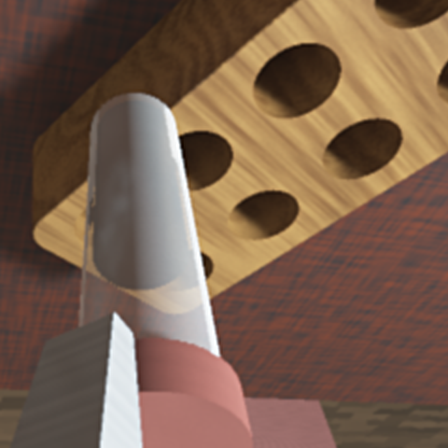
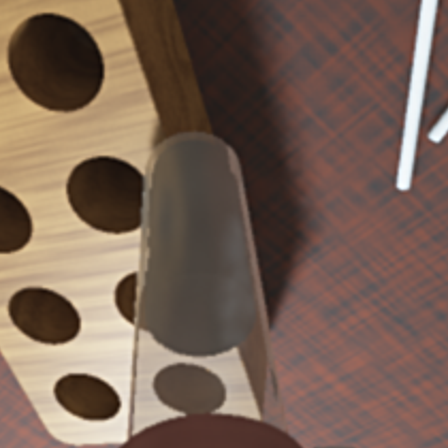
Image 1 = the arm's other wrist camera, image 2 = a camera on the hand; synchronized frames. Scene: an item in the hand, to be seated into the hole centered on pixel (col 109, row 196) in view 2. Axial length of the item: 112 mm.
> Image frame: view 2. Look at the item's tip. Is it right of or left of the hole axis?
Right

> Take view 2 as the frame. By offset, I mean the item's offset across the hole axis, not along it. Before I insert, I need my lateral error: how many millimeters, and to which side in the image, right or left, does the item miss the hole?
20 mm, right

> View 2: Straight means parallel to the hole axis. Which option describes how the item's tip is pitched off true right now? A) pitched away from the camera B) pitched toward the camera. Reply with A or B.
A

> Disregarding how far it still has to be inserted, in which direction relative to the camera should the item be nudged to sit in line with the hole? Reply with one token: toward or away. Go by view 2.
away

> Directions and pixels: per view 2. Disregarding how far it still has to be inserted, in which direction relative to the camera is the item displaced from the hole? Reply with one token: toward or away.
toward

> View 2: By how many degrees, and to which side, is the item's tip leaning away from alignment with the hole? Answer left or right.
9 degrees, left

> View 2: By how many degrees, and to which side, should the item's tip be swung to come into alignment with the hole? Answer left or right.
9 degrees, right
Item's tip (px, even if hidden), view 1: x=133, y=130
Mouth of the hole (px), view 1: x=193, y=162
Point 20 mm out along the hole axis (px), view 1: x=206, y=202
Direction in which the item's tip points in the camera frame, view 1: [0.03, -0.58, 0.81]
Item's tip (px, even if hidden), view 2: x=192, y=174
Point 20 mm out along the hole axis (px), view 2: x=91, y=233
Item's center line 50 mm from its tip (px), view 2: x=198, y=281
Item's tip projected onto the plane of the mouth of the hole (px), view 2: x=193, y=170
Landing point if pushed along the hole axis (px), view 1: x=132, y=126

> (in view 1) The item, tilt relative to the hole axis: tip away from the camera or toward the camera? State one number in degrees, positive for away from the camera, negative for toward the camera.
10

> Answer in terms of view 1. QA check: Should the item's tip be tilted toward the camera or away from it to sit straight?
The tip should be tilted 10° toward the camera.
